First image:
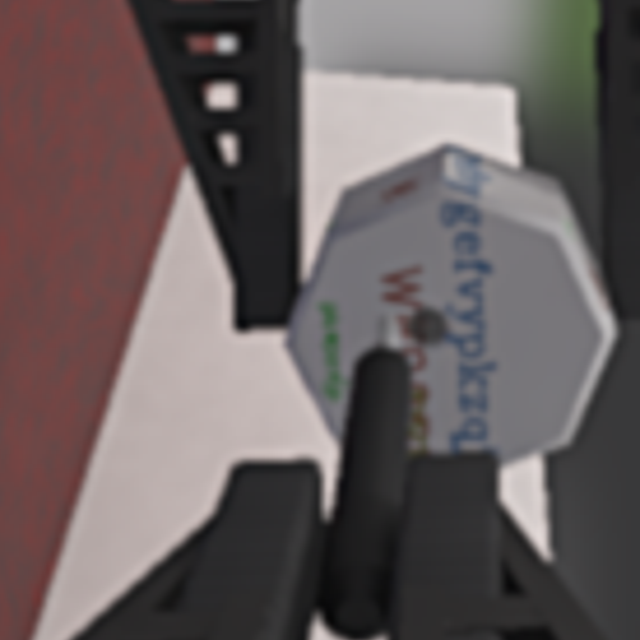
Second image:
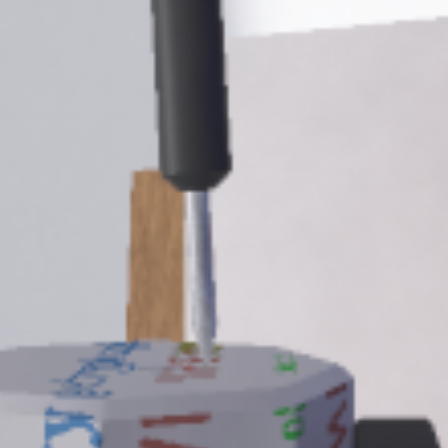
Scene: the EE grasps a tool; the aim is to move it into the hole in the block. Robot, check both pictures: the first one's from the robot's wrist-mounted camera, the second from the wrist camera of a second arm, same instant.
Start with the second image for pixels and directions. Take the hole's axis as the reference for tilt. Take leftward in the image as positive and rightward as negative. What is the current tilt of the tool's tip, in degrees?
-4°
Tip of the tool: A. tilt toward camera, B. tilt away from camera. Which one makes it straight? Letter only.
A
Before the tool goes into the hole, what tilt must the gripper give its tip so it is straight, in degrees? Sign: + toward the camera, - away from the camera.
+2°
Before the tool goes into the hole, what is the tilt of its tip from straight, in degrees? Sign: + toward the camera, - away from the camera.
-2°
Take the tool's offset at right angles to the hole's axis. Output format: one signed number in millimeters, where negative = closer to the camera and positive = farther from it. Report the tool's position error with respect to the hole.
-2.6
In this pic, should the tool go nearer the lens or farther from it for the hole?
Farther
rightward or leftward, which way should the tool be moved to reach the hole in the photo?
leftward
